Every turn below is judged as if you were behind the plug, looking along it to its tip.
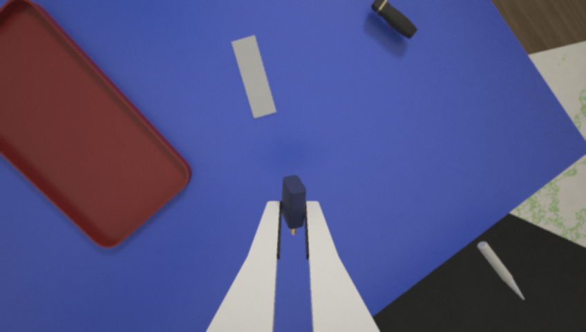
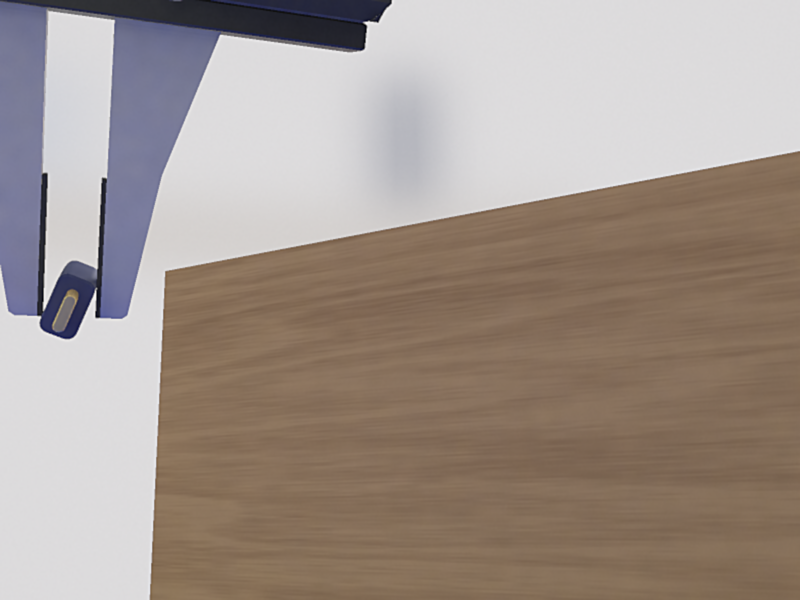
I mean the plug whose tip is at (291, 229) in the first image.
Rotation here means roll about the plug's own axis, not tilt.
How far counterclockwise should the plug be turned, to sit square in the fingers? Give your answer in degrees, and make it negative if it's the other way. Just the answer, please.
-20
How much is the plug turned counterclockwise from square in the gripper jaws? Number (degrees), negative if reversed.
20
